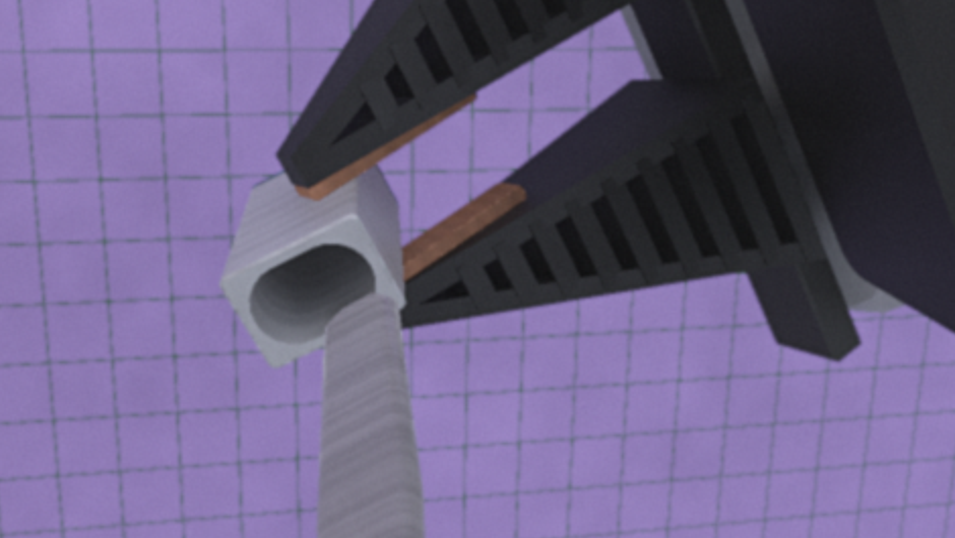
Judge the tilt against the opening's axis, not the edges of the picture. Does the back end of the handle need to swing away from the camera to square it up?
Yes
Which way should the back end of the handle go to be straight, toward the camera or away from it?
Away from the camera, by 3°.
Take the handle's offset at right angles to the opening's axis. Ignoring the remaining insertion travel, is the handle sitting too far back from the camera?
No.
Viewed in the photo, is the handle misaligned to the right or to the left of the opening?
Right
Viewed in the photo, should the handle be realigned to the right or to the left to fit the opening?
Left
